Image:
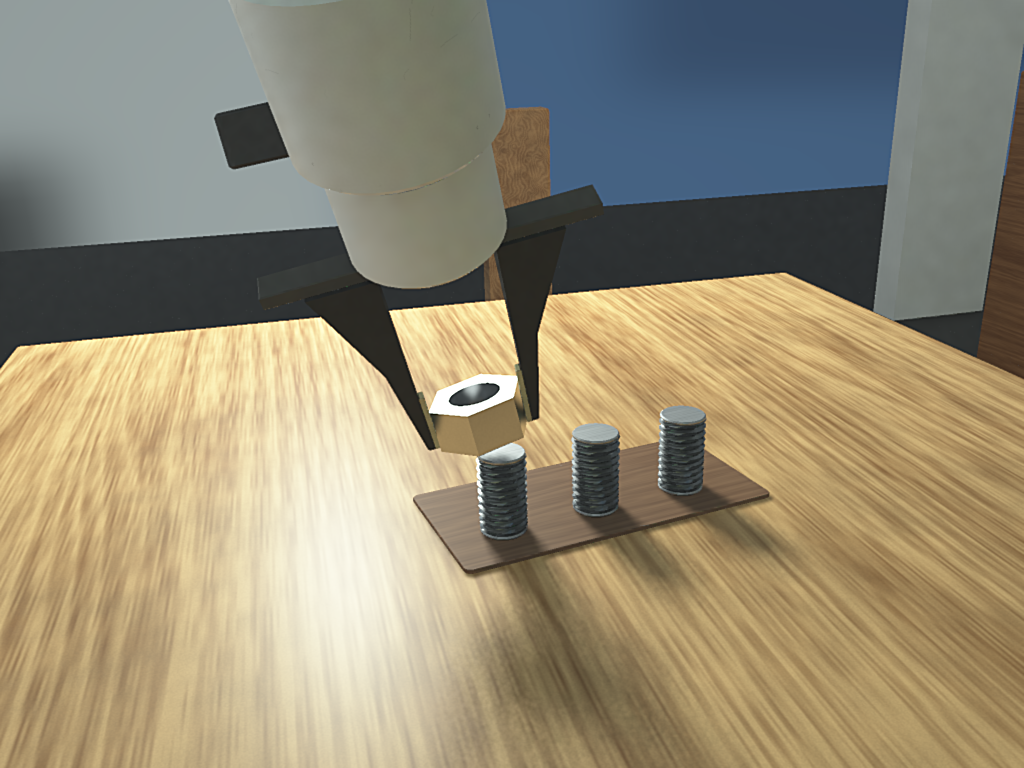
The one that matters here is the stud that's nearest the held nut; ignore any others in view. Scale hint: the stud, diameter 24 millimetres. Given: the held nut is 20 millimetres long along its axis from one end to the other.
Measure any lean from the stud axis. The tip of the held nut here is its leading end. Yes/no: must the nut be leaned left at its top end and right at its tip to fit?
no

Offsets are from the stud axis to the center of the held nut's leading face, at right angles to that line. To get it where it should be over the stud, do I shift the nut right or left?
right

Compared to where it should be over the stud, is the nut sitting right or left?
left

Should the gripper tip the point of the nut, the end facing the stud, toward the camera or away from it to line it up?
Toward the camera

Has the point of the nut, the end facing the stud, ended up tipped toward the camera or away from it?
Away from it

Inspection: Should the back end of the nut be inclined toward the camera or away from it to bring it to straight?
The back end should be inclined 2° away from the camera.

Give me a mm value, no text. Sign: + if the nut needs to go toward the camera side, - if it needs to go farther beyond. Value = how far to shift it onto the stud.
-6

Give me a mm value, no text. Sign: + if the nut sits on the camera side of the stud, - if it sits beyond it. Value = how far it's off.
6

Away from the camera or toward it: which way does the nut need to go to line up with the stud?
away
